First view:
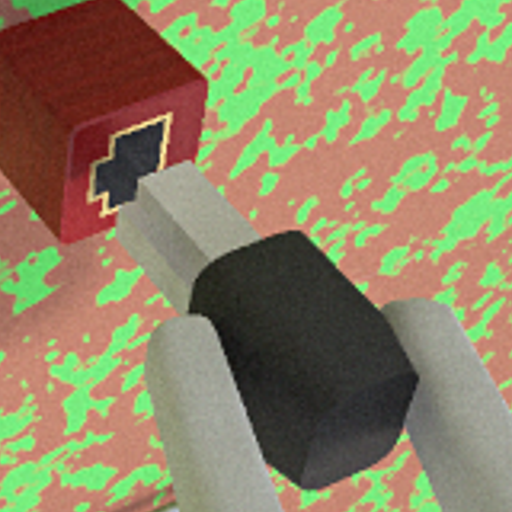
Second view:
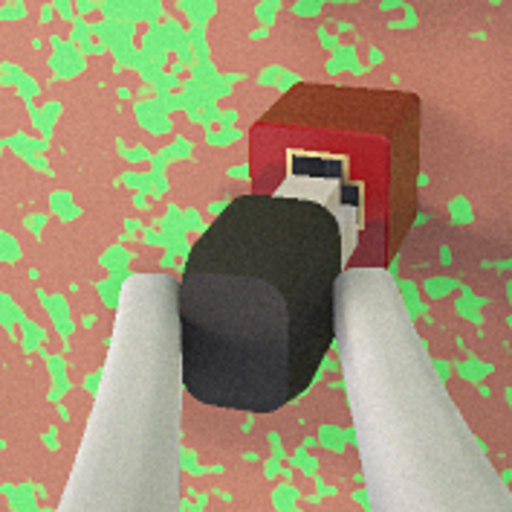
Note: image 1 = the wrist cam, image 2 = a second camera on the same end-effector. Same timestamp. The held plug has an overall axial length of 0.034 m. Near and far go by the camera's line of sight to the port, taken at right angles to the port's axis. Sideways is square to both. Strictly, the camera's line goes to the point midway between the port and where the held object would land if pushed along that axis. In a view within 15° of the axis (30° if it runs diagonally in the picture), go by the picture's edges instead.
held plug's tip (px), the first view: (157, 204)
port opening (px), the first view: (135, 165)
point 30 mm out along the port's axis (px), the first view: (311, 349)
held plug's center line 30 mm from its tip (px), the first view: (334, 405)
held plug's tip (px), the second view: (314, 219)
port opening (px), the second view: (317, 200)
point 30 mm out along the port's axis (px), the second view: (241, 299)
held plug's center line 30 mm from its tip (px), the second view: (243, 327)
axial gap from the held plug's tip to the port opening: 6 mm
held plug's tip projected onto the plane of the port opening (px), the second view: (328, 201)
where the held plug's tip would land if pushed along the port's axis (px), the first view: (124, 169)
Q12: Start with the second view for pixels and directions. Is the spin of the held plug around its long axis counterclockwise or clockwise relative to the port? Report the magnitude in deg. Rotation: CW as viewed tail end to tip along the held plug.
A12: 0°
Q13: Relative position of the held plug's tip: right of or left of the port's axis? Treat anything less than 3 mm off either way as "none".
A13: none
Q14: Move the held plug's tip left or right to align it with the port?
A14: left
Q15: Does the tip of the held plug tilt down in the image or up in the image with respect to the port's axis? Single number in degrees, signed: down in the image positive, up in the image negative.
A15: 0
